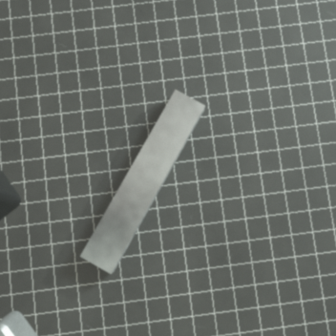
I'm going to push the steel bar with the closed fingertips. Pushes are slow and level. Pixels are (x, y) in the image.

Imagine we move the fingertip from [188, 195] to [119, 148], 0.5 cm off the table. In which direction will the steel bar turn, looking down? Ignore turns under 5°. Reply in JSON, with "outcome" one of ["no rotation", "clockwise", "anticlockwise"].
{"outcome": "anticlockwise"}
